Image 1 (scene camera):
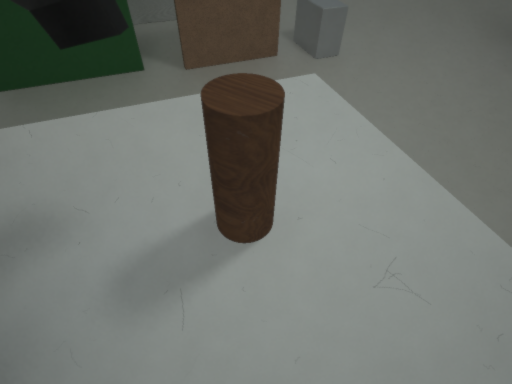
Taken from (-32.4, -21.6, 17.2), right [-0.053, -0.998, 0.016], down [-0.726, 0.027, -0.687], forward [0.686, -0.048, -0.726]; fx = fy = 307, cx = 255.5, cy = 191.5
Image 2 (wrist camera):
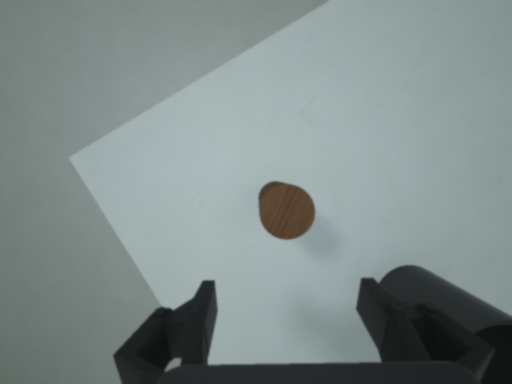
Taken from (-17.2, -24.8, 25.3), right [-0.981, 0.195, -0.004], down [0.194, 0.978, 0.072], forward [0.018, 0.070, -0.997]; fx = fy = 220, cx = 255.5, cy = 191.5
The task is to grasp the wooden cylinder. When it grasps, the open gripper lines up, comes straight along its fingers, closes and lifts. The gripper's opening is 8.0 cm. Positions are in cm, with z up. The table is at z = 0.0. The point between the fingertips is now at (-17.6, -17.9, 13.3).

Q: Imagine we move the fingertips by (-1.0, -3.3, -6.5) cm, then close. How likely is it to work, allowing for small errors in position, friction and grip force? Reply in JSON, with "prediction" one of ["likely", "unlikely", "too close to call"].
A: {"prediction": "likely"}

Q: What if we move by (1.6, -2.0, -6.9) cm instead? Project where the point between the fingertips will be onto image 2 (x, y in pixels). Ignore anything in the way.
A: (254, 233)

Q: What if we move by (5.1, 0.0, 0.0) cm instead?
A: (200, 311)
